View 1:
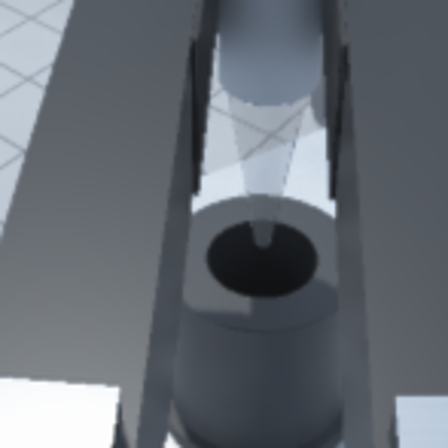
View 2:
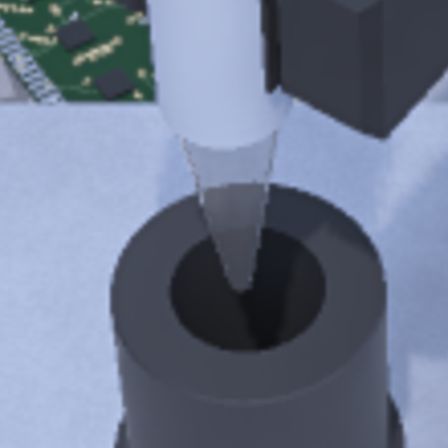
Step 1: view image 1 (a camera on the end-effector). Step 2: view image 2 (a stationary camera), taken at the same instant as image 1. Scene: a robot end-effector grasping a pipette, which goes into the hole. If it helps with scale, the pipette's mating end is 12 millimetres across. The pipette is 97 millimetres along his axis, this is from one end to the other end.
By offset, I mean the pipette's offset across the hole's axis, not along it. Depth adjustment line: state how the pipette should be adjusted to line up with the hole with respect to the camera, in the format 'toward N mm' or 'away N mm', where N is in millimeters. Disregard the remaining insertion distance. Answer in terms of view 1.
toward 1.3 mm

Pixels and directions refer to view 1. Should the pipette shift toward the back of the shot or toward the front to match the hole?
Toward the front

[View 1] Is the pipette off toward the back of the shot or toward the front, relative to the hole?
Toward the back
